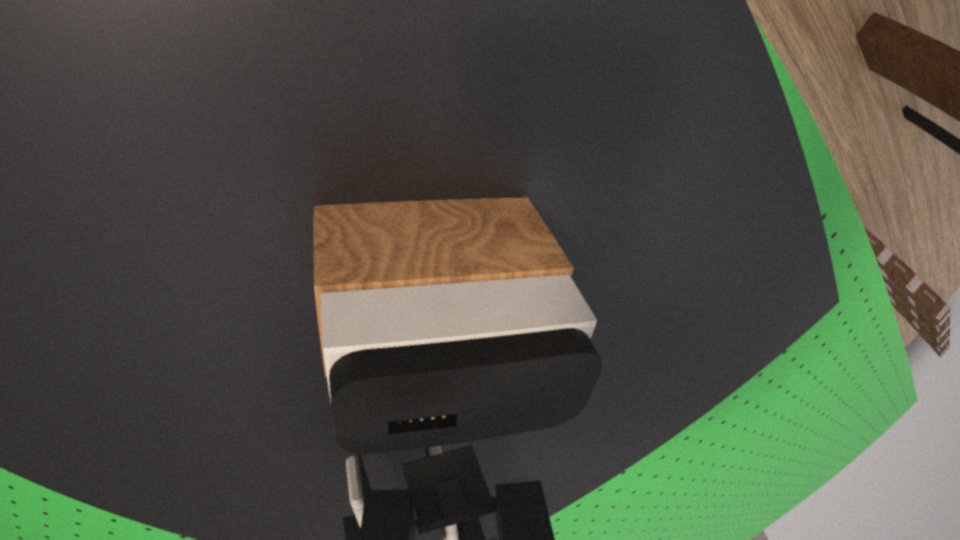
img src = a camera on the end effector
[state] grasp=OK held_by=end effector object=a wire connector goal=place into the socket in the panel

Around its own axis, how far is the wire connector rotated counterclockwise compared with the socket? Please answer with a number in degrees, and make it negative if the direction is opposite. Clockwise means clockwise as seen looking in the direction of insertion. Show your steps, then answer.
Across its leading end, its midline runs from (402, 467) to (471, 448)
Matched to the socket, that would run from (401, 465) to (471, 450)
So it's rolled about 8° counterclockwise
Final answer: 8
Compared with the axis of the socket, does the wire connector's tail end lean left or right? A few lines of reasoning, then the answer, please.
Leading end at (437, 458)
10 mm back along its center line: (448, 493)
If it were straight, that would be at (446, 492)
The difference has a component of 2.6 px right
At about 4.18 px/mm, that's 2.6 / 4.18 = 0.6 mm
Its tail end leans asin(0.6 / 10) = 3° that way, so its leading end points left
Final answer: right
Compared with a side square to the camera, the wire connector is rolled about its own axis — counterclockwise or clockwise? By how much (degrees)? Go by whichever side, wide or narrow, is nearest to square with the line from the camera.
clockwise, 4 deg
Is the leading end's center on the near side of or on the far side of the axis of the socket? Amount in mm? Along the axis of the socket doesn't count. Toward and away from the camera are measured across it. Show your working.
Leading end at (437, 458), socket at (423, 424)
Gap along the axis ≈ 11.6 mm
Pushed straight in, it lands at (427, 421)
Its miss has a component of 1.9 px to the near side
Scale that way ≈ 2.09 px/mm
Offset = 1.9 / 2.09 = 0.9 mm
Final answer: near side, 0.9 mm
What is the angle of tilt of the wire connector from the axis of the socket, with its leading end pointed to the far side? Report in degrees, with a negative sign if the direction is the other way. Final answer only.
-5
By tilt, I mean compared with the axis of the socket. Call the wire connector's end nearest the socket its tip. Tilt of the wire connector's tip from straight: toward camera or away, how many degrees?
Toward, 5°
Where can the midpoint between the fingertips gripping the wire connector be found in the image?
(454, 502)
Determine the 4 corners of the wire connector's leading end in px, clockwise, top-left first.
(400, 463), (471, 444), (471, 453), (403, 471)
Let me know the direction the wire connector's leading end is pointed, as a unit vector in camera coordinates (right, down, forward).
[-0.32, -0.67, 0.67]
